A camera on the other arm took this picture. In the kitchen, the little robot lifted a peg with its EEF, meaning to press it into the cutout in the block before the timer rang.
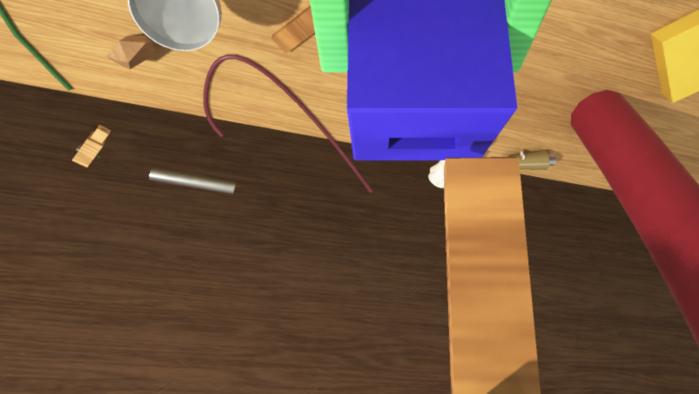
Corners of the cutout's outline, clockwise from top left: (389,137), (461,137), (455,149), (388,149)
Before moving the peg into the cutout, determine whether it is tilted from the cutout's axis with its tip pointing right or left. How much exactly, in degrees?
Right, 1°
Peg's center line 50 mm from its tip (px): (491,353)
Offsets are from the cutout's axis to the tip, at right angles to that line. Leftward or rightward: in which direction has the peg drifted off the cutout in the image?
Rightward
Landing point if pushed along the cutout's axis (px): (477,137)
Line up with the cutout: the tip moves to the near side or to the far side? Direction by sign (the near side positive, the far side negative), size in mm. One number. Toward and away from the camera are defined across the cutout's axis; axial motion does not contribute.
-2.2
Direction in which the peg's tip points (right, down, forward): [0.02, -0.95, 0.32]
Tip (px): (479,161)
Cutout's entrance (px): (423,143)
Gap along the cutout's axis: 7.3 mm
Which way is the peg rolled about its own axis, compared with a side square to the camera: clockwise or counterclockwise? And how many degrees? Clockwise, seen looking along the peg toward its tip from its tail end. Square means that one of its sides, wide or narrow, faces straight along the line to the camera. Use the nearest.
Clockwise, 10°
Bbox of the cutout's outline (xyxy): [388, 137, 461, 149]
